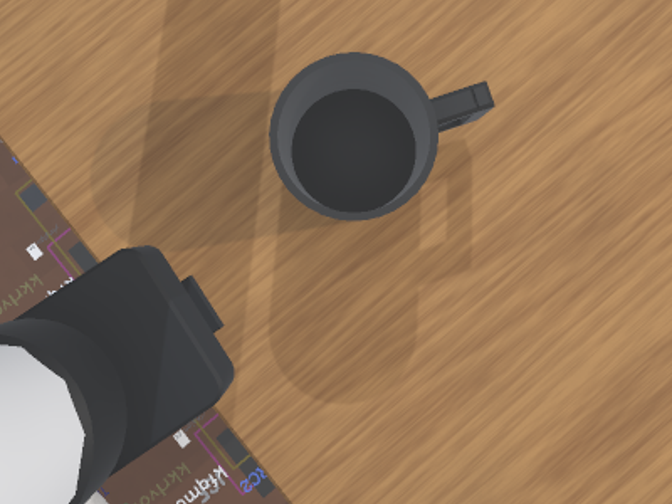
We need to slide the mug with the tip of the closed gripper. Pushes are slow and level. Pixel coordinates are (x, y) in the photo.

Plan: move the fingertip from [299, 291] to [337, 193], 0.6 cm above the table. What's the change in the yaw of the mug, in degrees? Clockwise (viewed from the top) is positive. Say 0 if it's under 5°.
0
